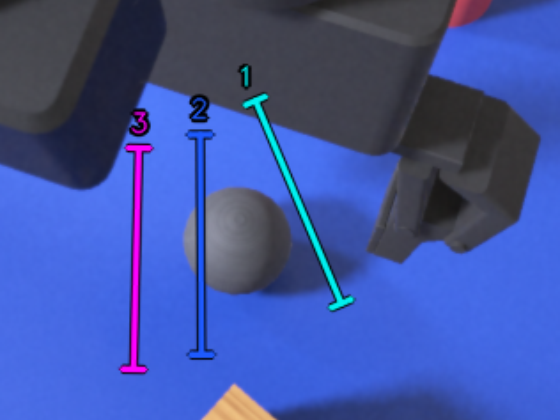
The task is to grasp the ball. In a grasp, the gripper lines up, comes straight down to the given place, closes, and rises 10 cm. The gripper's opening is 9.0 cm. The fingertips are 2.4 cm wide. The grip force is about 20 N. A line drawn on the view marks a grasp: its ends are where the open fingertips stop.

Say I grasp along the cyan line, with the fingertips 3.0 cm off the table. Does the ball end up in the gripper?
No.
